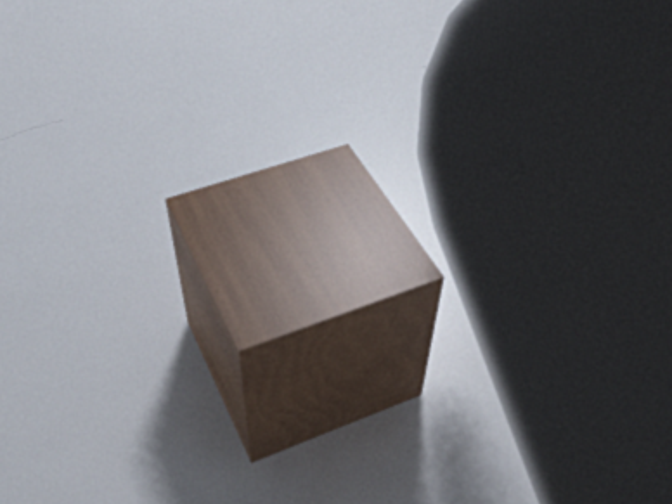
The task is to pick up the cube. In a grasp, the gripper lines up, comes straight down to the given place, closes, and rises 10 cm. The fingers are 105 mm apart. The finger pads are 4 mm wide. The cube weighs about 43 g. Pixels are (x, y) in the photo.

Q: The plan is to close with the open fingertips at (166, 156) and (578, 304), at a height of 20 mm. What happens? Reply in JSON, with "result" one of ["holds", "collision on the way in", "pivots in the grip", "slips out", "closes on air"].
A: {"result": "slips out"}
